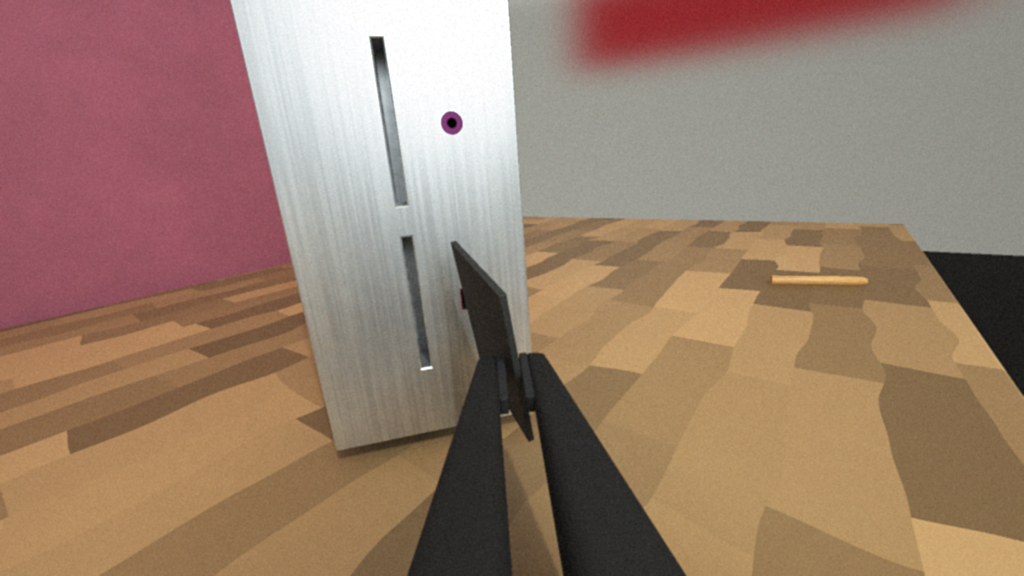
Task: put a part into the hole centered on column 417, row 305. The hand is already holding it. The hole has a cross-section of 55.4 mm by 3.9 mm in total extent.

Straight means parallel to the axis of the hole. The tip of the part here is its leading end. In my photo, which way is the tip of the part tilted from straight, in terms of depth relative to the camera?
Toward the camera

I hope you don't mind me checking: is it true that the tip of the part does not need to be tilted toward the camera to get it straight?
Yes

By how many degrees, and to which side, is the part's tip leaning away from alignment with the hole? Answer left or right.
8 degrees, left

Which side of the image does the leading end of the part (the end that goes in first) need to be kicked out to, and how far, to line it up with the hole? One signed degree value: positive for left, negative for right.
-8°

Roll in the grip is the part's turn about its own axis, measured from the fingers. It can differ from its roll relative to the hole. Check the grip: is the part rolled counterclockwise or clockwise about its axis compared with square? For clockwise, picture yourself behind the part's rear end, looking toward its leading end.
counterclockwise

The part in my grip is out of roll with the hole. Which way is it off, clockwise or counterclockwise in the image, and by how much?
Counterclockwise, by 8°.

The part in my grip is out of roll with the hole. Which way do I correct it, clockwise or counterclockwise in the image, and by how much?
Clockwise, by 8°.
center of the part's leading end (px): (468, 305)
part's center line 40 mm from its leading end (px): (508, 361)
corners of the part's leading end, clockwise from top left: (450, 242), (455, 241), (484, 359), (479, 360)
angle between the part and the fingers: 18°
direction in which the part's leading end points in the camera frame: [-0.39, -0.38, 0.84]
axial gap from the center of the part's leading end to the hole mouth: 12 mm
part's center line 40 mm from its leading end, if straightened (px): (487, 347)
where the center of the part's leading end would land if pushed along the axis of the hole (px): (464, 296)
